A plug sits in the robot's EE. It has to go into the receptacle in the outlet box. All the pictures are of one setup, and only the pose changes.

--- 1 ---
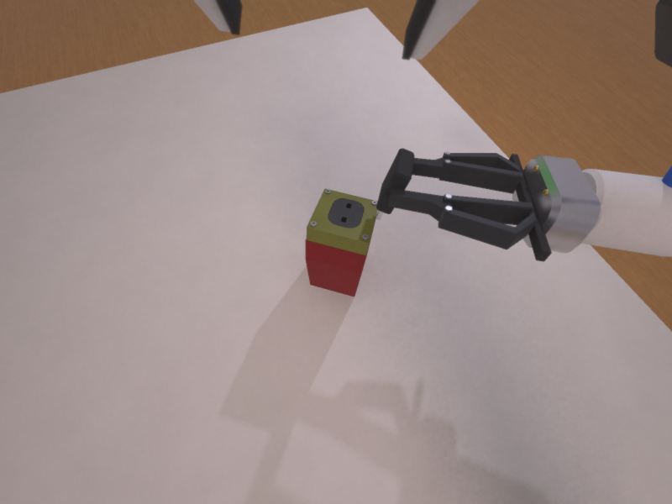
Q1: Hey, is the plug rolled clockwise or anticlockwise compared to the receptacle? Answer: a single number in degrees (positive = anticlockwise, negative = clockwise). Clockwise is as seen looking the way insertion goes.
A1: 0.0
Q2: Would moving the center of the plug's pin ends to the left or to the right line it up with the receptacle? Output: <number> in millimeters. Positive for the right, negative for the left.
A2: -32
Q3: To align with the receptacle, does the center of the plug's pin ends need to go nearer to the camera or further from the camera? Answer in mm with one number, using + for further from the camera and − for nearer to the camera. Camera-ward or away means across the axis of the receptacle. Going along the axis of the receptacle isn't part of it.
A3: 1

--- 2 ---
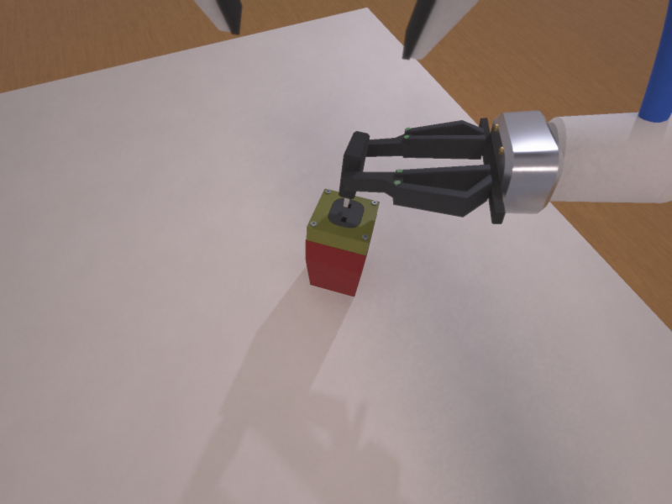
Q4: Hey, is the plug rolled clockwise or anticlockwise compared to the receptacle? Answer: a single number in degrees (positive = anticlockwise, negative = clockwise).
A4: 0.0
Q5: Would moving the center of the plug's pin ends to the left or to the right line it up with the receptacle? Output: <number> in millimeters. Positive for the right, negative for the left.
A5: 0
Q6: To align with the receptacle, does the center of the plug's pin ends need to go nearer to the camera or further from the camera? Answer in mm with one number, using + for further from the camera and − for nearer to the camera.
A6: 0
